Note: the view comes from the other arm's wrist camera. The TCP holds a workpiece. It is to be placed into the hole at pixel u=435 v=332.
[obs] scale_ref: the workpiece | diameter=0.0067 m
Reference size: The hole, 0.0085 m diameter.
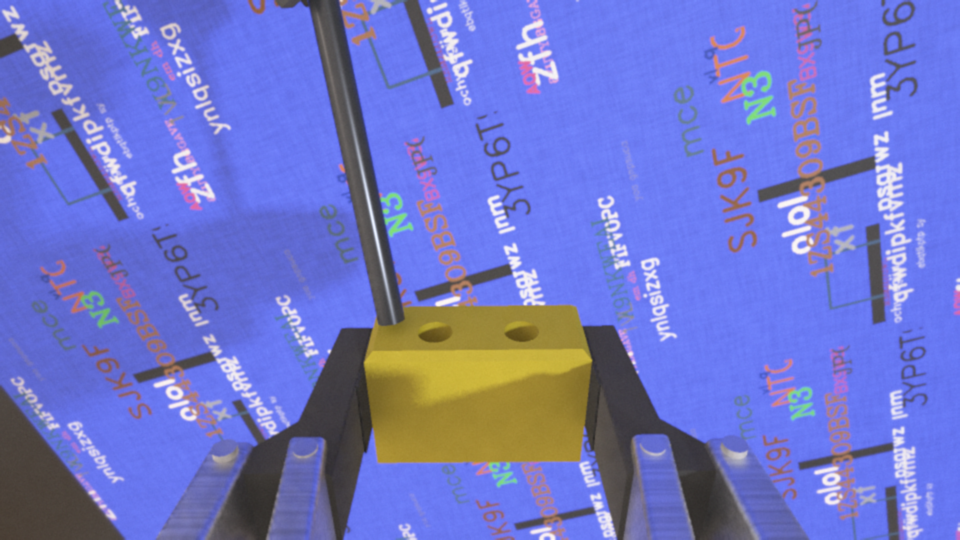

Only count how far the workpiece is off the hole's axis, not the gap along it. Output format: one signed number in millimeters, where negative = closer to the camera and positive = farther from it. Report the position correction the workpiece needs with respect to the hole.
-3
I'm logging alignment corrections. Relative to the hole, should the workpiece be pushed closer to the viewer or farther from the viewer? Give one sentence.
It should be pushed closer to the viewer.
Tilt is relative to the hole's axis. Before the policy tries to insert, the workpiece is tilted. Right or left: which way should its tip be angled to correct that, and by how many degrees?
Left, 7 degrees
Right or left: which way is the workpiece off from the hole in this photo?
It's off to the left.
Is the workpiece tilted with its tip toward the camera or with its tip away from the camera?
It's tilted 17° with its tip toward the camera.
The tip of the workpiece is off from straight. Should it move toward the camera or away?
away
